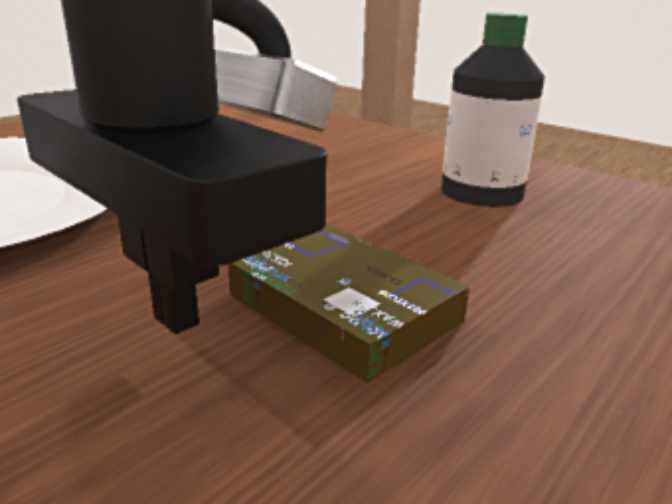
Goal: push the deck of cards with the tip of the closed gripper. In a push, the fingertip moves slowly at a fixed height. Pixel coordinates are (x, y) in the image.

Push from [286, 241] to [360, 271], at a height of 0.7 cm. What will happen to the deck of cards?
It slides, and turns clockwise by about 20° (seen from above).
